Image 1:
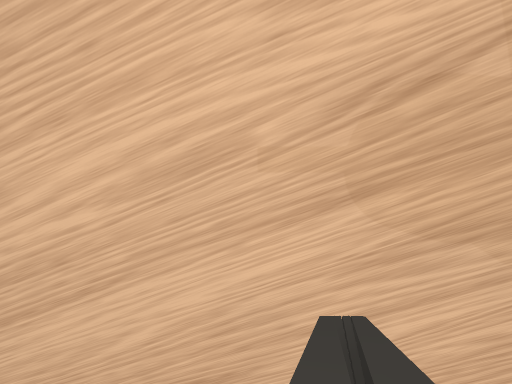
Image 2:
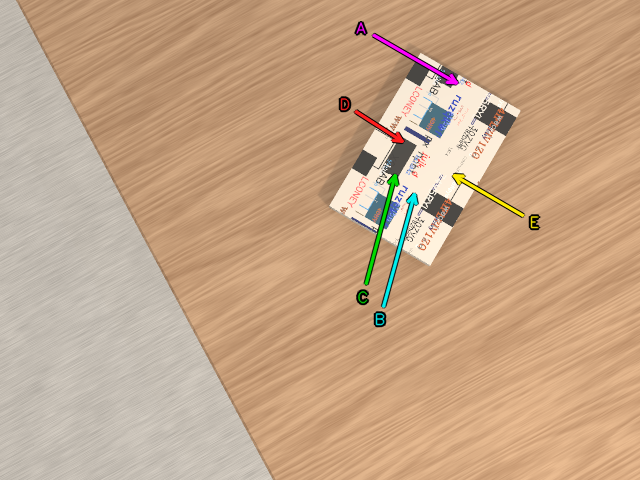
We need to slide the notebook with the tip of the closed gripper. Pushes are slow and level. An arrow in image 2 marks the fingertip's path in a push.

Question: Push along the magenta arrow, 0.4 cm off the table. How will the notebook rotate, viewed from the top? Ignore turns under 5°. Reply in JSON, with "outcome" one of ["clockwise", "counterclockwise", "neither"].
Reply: {"outcome": "clockwise"}
